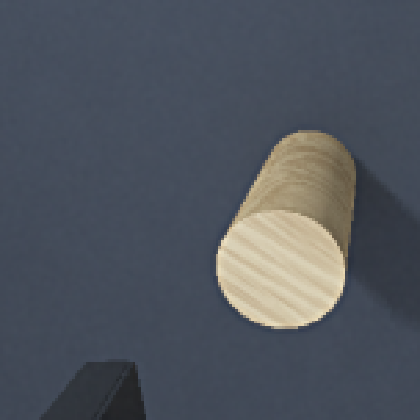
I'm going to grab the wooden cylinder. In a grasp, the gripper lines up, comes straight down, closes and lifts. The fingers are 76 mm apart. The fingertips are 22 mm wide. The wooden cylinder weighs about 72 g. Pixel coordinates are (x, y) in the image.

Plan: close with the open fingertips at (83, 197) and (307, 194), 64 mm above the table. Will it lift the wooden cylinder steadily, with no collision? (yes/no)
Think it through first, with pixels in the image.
Way in: a finger hits the wooden cylinder at (296, 212).
Answer: no
